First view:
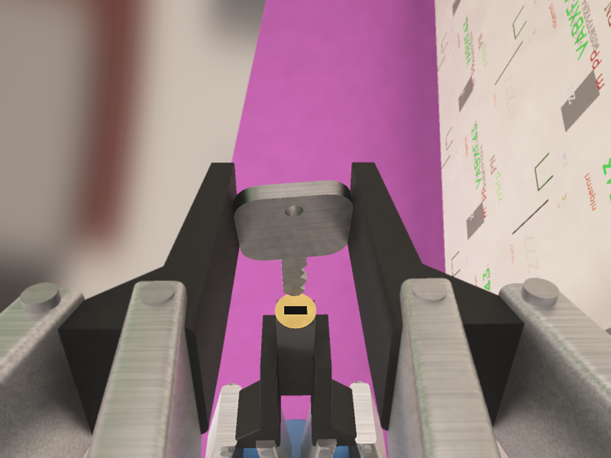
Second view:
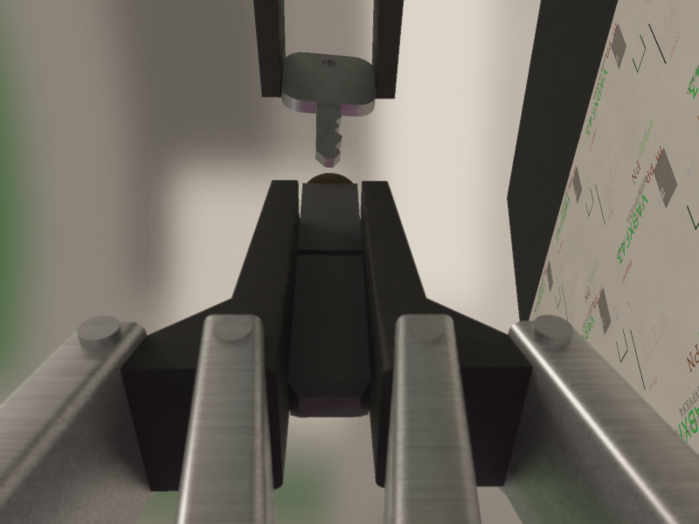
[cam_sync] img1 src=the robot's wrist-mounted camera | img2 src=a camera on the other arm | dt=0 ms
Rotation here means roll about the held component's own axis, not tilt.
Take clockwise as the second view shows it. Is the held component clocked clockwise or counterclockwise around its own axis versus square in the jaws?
clockwise
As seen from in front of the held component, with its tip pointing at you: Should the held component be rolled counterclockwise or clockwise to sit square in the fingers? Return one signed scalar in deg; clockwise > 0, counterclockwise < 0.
-5
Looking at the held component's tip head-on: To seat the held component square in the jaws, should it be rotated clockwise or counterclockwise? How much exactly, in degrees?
counterclockwise, 5°
